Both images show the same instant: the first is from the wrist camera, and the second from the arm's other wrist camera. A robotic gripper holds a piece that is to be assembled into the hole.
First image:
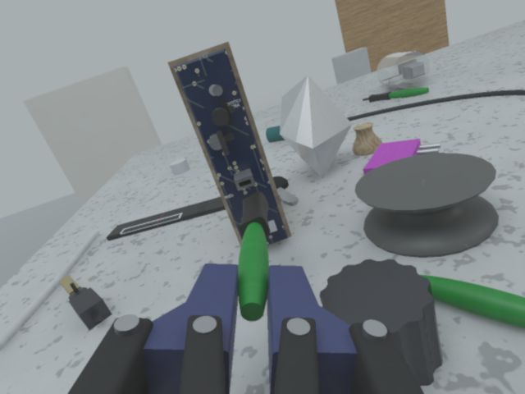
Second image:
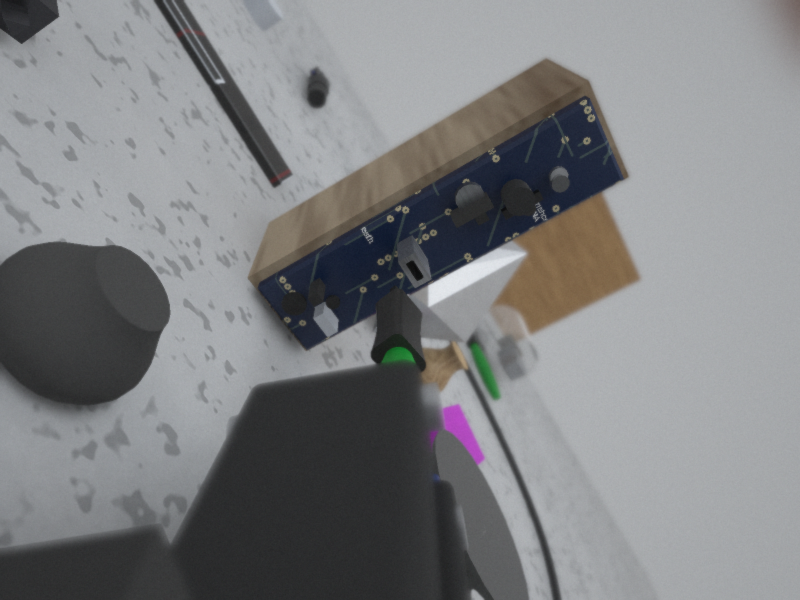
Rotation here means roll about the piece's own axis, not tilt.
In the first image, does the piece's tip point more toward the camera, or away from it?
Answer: Away

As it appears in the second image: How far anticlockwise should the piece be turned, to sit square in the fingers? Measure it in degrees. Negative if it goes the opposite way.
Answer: -28

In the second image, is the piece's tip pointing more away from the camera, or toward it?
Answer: Away

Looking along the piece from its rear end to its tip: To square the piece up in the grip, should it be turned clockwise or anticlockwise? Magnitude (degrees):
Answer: Clockwise, 28 degrees
